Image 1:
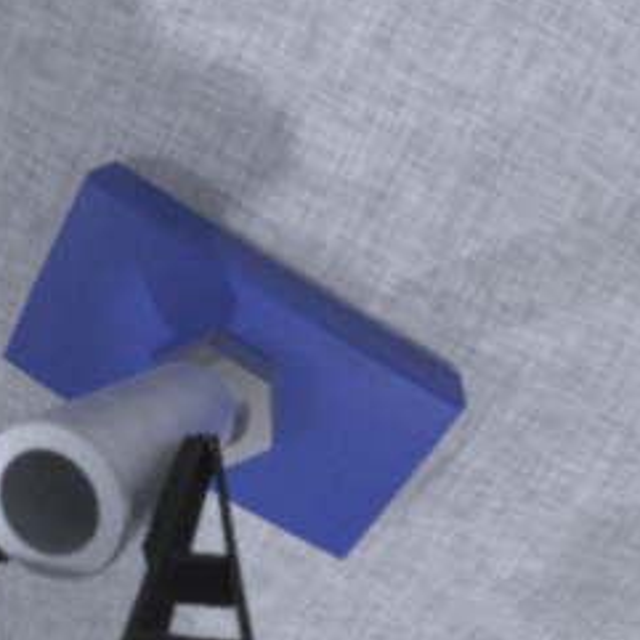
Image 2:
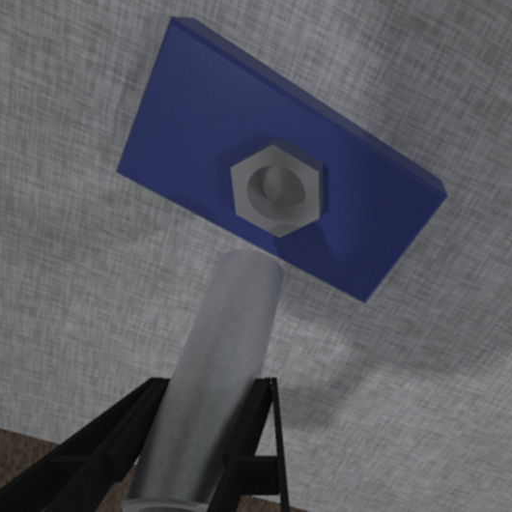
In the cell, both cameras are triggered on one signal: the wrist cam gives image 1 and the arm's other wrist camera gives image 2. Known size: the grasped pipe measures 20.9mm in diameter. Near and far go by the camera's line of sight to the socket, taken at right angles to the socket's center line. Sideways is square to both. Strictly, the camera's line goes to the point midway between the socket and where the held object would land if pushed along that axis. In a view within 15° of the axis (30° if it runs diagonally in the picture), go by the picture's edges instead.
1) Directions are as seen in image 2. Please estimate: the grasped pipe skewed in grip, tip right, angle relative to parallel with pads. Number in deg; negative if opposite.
1.1

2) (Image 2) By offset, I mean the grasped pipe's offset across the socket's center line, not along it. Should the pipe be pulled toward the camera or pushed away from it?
pulled

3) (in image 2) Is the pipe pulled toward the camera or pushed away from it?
pushed

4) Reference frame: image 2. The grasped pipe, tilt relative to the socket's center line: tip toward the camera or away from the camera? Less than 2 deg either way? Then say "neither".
Toward

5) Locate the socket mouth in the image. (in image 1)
(208, 412)

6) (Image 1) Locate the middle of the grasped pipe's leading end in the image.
(184, 411)

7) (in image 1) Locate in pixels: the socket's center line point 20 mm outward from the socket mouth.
(189, 452)

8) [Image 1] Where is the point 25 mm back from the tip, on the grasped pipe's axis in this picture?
(148, 436)

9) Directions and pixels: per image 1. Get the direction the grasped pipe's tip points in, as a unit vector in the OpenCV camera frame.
[-0.02, 0.09, 1.00]

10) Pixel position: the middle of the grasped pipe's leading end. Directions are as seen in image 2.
(251, 272)

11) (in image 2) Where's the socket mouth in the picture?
(276, 193)

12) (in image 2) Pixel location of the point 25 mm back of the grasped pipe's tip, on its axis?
(229, 340)

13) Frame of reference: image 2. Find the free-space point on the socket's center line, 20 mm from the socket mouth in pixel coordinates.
(262, 215)

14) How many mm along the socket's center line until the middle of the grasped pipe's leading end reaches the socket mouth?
30 mm

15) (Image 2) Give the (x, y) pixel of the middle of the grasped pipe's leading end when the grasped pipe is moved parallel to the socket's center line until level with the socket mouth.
(272, 232)

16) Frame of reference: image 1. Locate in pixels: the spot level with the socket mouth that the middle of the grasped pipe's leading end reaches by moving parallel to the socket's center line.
(216, 355)
